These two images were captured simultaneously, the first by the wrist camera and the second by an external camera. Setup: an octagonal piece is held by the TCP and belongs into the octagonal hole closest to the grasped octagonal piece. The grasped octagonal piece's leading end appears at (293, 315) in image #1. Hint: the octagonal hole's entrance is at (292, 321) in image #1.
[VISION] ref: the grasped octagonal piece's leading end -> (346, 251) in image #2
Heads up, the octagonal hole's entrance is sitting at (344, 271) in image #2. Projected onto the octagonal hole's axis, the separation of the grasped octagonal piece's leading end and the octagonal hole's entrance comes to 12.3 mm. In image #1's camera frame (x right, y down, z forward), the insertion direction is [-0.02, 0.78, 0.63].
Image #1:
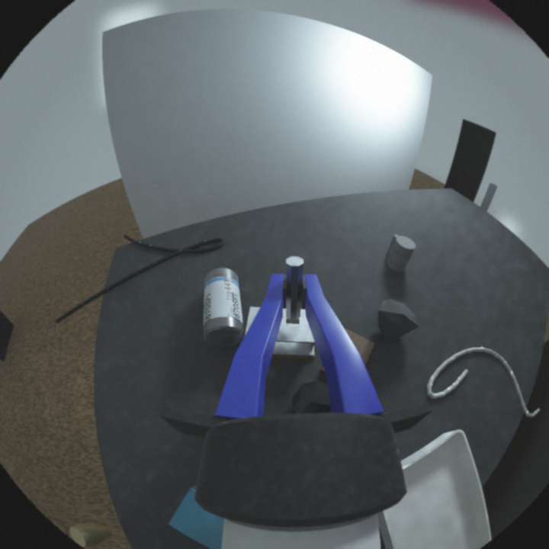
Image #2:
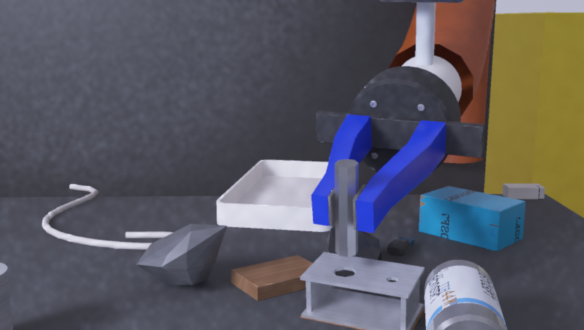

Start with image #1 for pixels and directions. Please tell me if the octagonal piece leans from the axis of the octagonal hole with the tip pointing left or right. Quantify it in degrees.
2.4 degrees right
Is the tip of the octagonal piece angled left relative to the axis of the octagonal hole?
No
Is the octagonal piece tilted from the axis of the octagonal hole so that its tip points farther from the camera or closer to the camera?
Closer
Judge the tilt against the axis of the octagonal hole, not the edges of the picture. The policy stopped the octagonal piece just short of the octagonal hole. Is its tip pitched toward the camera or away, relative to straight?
Its tip is pitched toward the camera.
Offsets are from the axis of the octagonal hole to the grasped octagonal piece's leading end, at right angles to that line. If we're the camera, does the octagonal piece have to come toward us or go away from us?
away from us
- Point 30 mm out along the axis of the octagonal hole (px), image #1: (295, 299)
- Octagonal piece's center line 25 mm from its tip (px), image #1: (293, 293)
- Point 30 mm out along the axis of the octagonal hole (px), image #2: (344, 224)
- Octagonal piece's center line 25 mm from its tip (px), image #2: (346, 213)
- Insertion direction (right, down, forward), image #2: [0.03, 0.96, 0.29]
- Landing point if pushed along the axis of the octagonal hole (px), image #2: (347, 270)
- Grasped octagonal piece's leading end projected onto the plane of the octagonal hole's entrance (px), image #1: (292, 323)
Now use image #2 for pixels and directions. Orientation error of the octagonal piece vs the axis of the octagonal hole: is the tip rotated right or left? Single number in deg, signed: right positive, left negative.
-0.4
